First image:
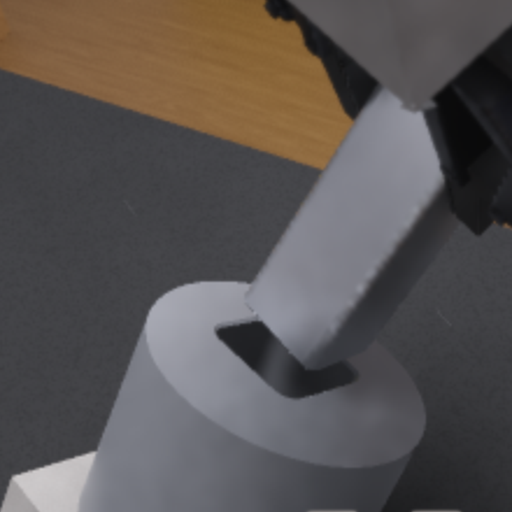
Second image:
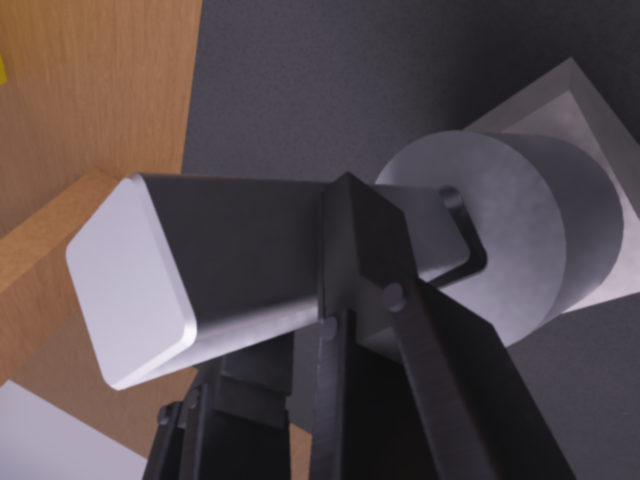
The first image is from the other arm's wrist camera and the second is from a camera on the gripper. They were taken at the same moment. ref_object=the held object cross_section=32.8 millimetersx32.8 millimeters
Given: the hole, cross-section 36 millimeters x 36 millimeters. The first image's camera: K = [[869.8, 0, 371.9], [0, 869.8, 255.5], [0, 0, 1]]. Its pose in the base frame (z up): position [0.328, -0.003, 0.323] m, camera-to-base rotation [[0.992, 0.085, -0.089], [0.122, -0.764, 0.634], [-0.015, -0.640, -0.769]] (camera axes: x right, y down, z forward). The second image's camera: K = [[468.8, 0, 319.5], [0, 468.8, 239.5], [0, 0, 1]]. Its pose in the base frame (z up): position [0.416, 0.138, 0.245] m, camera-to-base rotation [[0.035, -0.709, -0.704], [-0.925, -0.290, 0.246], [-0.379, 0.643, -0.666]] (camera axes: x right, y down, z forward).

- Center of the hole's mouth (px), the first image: (288, 352)
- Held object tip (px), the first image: (305, 325)
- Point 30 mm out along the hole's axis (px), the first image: (325, 271)
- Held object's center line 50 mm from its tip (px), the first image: (391, 201)
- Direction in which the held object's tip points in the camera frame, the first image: [-0.52, 0.73, 0.44]
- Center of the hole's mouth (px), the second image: (435, 241)
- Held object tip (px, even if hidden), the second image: (419, 239)
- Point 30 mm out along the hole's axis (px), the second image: (390, 252)
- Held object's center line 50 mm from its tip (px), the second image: (350, 250)
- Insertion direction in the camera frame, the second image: [0.72, -0.13, 0.68]
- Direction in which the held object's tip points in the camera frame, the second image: [0.60, -0.07, 0.79]
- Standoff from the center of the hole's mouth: 10.2 mm
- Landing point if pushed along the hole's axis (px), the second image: (433, 236)
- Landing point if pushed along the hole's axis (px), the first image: (293, 351)

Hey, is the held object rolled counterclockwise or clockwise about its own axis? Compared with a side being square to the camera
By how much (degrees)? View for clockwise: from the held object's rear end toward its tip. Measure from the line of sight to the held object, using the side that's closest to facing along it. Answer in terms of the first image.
Clockwise, 23°

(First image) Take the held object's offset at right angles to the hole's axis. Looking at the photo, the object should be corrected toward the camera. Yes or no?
Yes

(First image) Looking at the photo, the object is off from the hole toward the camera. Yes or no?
No

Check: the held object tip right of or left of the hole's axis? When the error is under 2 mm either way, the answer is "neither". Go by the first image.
neither

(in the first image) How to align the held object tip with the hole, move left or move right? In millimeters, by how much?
Left, 1.3 mm

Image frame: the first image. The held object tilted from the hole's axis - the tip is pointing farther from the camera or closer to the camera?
Farther

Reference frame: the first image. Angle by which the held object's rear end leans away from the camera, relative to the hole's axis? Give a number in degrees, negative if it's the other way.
-6

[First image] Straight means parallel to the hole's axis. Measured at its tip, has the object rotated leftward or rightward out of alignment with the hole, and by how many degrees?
Leftward, 8°

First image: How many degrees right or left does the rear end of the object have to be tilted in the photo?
8° left.

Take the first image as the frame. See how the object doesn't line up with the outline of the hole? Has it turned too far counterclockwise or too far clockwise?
counterclockwise

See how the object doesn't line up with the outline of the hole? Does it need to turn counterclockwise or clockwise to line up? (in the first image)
clockwise

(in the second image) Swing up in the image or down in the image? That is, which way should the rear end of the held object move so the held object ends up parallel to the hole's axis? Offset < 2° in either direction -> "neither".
neither

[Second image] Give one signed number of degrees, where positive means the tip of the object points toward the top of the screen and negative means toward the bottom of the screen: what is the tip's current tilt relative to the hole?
-2
